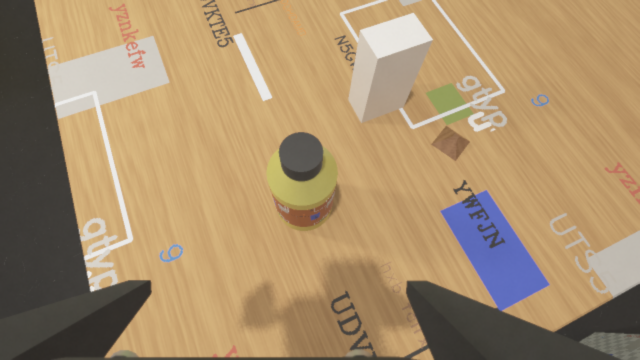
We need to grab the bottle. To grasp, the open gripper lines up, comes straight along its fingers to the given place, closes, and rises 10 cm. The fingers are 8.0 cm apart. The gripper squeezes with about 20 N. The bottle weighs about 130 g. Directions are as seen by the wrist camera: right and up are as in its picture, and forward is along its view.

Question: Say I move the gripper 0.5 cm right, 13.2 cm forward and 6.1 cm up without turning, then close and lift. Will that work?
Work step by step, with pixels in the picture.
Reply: Open fingertips: (251, 139) and (365, 141)
Their height above the table: 8.6 cm
Way in: clear.
The fingers overlap it by 2.4 cm from their tips.
Width at the pads: 2.7 cm
Once gripped, the pads press on it head-on.
Weight: about 130 g
Center of mass: (303, 186)
The pads can hold that.
Answer: Yes

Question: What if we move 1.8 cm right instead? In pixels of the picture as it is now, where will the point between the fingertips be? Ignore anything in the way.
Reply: (337, 286)

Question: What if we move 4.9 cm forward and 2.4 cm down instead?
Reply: (292, 305)
